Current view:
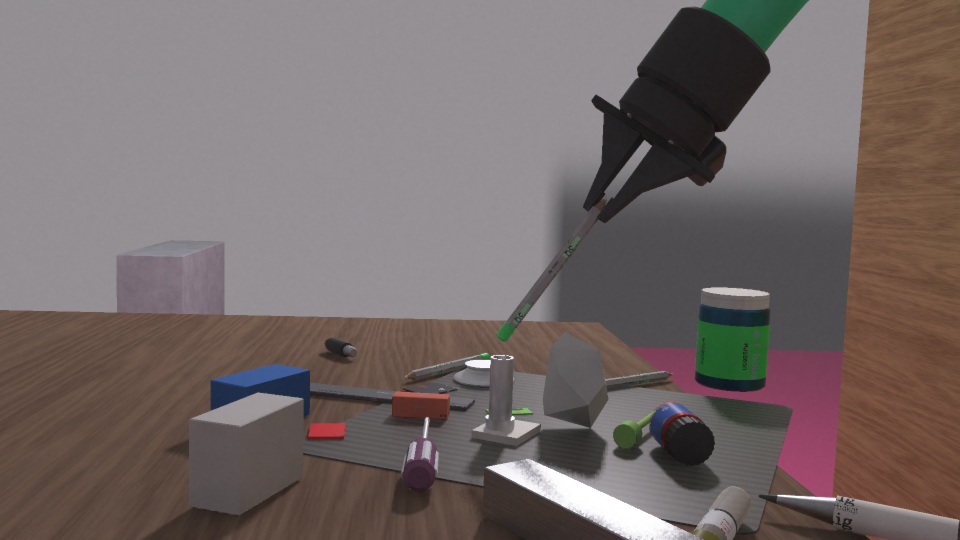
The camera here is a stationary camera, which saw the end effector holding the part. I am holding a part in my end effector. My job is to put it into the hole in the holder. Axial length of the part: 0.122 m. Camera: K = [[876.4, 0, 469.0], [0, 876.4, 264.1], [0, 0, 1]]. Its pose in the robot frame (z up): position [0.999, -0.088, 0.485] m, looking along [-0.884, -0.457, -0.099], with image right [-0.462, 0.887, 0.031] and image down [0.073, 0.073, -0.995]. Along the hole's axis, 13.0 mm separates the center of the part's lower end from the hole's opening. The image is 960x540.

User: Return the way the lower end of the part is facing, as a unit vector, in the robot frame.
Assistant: [0.25, -0.51, -0.82]
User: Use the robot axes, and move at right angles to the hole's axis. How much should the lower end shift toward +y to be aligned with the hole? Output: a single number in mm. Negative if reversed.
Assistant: 1.1
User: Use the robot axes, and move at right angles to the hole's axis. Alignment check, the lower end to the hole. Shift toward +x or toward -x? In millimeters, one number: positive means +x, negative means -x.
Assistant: -1.2
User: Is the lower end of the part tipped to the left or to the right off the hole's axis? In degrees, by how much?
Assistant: 35 degrees left
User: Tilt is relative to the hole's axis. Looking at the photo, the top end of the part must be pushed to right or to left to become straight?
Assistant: left
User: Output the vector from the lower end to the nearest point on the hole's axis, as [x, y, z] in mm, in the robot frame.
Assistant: [-1.2, 1.1, 0.0]
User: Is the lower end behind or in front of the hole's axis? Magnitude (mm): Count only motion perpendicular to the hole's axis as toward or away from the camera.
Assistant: Hard to tell from this view: probably between 11.0 mm in front and 4.0 mm behind. A closer look or another angle would help.
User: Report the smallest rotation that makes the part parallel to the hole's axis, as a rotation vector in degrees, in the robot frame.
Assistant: [31, 15, 0]
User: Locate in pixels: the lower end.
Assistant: [500, 339]
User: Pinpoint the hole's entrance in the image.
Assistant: [502, 357]
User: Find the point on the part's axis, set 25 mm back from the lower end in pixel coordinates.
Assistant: [522, 310]
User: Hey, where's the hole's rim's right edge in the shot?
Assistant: [511, 357]
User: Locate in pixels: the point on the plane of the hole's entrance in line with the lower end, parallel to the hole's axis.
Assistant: [500, 357]
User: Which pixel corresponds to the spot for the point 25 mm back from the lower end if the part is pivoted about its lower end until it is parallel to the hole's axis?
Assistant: [501, 303]
